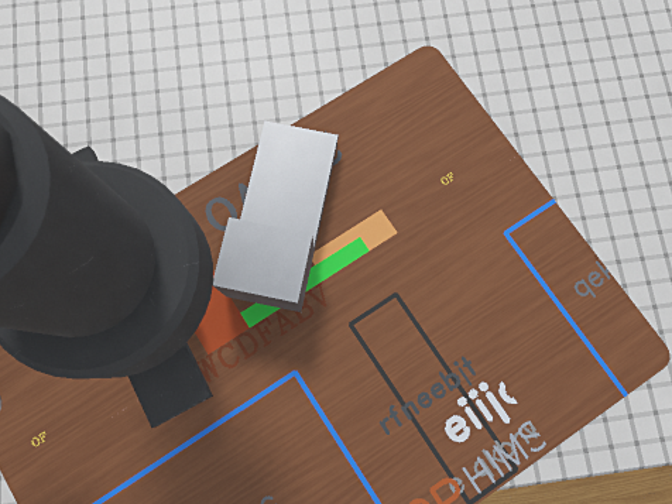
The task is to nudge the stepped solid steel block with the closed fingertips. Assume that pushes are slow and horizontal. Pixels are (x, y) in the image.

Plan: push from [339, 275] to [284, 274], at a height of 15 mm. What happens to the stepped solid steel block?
It slides, and turns clockwise by about 20° (seen from above).
